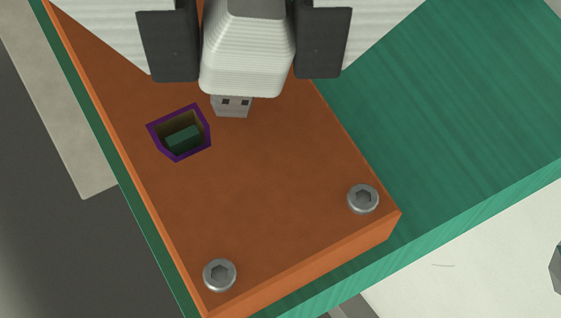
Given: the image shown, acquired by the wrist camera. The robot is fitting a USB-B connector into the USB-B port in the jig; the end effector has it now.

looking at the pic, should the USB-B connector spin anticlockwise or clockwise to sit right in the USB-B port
anticlockwise
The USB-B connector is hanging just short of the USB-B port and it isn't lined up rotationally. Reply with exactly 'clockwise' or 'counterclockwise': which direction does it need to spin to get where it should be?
counterclockwise
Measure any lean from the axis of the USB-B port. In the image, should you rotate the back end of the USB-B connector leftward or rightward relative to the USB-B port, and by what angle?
Leftward, 9.2°
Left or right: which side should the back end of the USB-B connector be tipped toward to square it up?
Left
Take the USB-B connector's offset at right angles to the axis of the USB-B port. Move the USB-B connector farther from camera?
No
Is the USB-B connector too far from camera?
Yes
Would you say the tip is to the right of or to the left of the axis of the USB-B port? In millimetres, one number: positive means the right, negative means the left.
+10
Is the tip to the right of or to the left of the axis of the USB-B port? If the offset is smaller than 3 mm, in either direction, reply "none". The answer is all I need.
Right
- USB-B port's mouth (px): (181, 133)
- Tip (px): (231, 101)
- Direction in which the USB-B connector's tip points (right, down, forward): [-0.19, 0.44, 0.88]
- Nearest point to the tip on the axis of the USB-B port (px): (179, 123)
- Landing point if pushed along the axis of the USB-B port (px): (231, 111)
